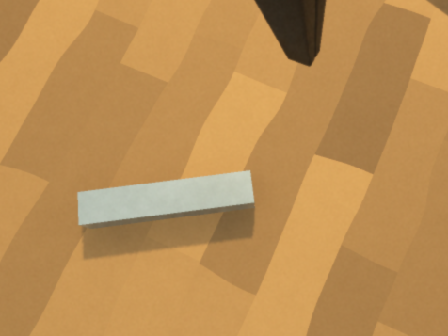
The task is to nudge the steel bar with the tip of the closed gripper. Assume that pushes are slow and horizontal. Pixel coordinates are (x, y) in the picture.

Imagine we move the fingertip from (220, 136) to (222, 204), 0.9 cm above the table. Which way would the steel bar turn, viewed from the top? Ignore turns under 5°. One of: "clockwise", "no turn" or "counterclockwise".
clockwise
